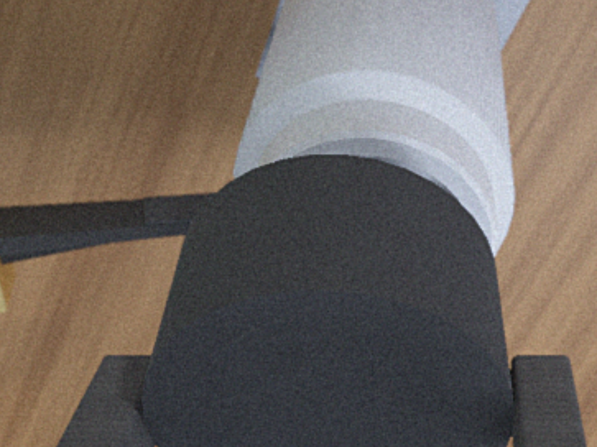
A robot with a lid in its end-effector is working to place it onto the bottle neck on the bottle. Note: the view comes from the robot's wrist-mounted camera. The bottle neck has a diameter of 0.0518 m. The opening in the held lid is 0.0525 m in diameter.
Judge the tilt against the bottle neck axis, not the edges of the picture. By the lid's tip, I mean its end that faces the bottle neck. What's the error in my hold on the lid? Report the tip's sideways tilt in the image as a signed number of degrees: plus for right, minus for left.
-2°
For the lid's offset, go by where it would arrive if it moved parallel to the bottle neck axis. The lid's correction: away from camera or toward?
Away from the camera.
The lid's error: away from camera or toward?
Toward the camera.
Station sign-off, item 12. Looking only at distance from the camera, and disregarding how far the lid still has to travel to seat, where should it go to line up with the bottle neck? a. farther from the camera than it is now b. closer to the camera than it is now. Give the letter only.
a
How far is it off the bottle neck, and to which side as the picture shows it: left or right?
5 mm to the left
